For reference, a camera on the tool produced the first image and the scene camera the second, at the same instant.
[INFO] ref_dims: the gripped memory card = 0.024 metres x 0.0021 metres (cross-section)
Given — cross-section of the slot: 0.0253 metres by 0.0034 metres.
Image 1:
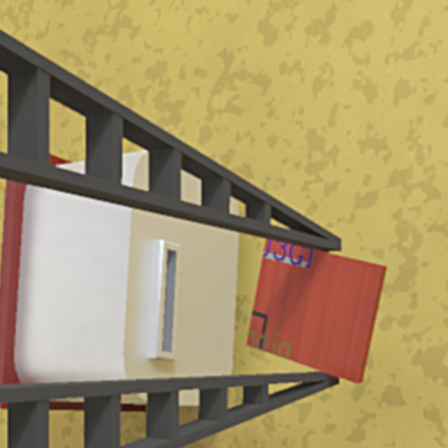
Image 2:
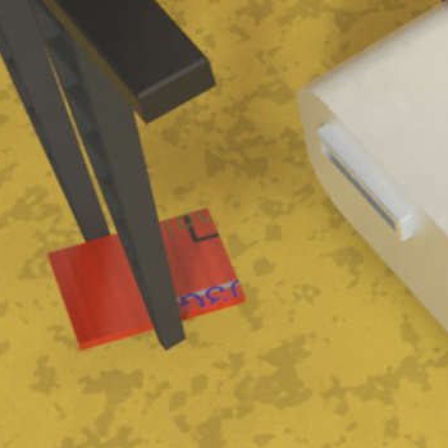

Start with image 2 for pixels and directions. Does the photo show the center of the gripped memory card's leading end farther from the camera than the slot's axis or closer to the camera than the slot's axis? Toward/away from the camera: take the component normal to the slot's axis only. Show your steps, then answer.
Image 2: leading end at (226, 254), slot at (357, 186)
Image 1: leading end at (258, 292), slot at (169, 300)
Let g be the gap along the axis, d the offset away from image 2's camera, and s the offset downward in image 2
s ≈ -2.4 mm
In image 2 it looks 28.1 mm out along the axis: 0.96 g + 0.28 d = 28.1
In image 1 it looks -0.8 mm across the axis (down is positive): 0.7 d - 0.71 s = -0.8
Solving: g = 30.3 mm, d = -3.6 mm
=> Closer
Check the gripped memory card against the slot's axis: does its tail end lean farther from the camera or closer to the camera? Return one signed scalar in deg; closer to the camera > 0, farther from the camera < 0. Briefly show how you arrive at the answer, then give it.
If it were straight, the gripped memory card would be seen about 78° from end-on
It's seen about 82° from end-on
Its tail end leans 82 - 78 = 4° farther from the camera, so its leading end points closer to the camera
=> -4
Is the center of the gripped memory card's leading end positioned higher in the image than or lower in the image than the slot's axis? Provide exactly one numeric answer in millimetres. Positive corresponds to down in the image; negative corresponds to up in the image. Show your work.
Leading end at (226, 254), slot at (357, 186)
Gap along the axis ≈ 30.2 mm
Pushed straight in, it lands at (355, 173)
Its miss has a component of 12.1 px up in the image
Scale that way ≈ 5.11 px/mm
Offset = 12.1 / 5.11 = 2.4 mm
=> -2.4
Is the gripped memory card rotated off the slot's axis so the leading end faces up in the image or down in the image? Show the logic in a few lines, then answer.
Leading end at (226, 254)
30 mm back along its center line: (73, 298)
If it were straight, that would be at (92, 337)
The difference has a component of 43.7 px up in the image
At about 5.35 px/mm, that's 43.7 / 5.35 = 8.2 mm
Its tail end leans asin(8.2 / 30) = 16° that way, so its leading end points down in the image
=> Down
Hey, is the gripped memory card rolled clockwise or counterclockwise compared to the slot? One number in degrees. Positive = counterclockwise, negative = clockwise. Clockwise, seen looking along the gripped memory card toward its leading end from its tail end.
5
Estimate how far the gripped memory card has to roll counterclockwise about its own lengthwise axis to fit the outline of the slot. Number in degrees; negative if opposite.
-5
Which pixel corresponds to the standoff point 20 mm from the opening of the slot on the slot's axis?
(273, 239)
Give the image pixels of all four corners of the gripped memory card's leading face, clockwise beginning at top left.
(207, 207), (245, 294), (246, 302), (208, 215)
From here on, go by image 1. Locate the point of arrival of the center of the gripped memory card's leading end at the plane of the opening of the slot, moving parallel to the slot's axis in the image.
(156, 298)
